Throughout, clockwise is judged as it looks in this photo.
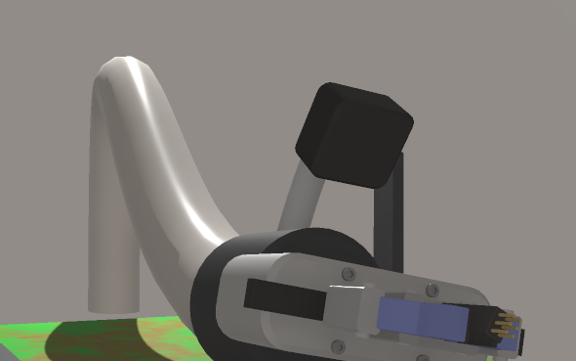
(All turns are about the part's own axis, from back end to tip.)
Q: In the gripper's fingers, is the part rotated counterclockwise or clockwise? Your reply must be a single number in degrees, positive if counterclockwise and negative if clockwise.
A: -21
